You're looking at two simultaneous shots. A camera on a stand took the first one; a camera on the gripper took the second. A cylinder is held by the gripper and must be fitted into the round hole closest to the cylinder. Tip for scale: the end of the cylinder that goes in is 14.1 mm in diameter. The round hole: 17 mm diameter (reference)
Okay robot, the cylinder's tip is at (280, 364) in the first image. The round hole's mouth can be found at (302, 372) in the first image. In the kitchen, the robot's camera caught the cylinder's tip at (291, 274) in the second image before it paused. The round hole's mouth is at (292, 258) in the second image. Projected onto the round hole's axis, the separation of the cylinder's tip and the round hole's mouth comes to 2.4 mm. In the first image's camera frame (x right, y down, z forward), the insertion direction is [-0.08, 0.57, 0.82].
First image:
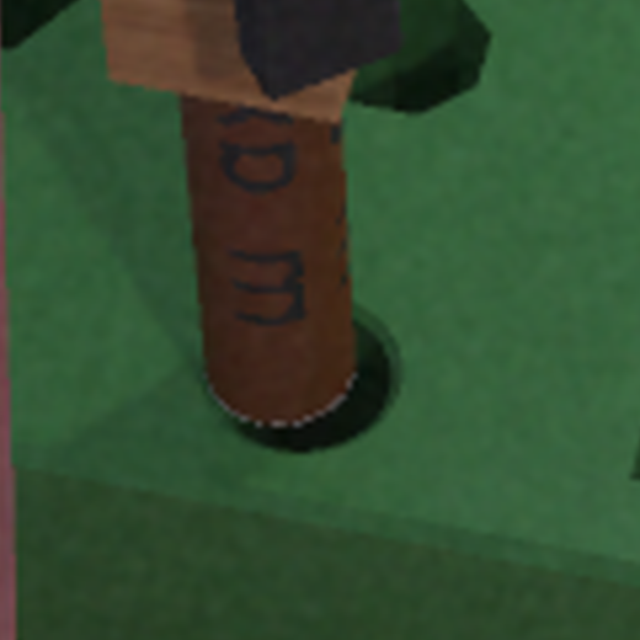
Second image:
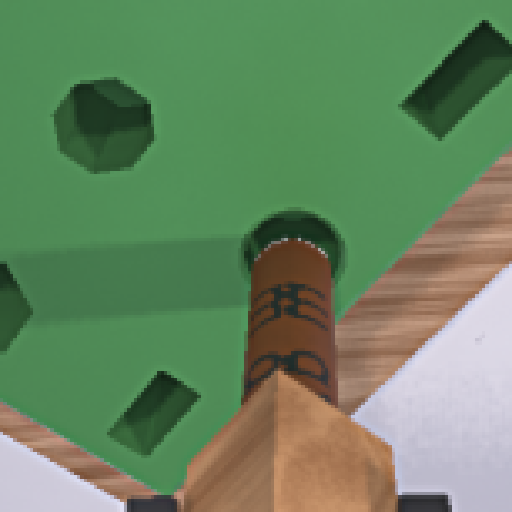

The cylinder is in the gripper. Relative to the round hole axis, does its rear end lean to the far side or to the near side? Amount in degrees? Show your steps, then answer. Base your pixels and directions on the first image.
If it were straight, the cylinder would be seen about 35° from end-on
It's seen about 35° from end-on
Its rear end leans 35 - 35 = 0°
Final answer: 0 deg
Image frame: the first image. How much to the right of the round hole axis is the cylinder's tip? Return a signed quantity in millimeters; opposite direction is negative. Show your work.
Tip at (280, 364), round hole at (302, 372)
Gap along the axis ≈ 2.4 mm
Pushed straight in, it lands at (281, 378)
Its miss has a component of 21.1 px left
Scale that way ≈ 10.61 px/mm
Offset = 21.1 / 10.61 = 2.0 mm
Final answer: -2.0
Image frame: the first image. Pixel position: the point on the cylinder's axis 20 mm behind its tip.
(270, 238)
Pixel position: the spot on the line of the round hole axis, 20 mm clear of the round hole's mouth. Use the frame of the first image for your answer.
(294, 248)
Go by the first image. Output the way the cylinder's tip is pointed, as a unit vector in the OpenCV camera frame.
[-0.07, 0.57, 0.82]
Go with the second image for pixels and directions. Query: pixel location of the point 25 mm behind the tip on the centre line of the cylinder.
(290, 349)
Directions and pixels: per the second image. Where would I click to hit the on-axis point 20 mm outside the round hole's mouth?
(293, 314)
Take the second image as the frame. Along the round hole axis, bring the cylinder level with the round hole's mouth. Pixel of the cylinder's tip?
(291, 268)
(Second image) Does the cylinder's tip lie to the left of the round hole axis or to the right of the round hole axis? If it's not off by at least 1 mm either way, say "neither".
neither
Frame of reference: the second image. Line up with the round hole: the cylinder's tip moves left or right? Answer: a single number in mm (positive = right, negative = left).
0.2
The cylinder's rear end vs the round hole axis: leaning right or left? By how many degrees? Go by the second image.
1 deg left
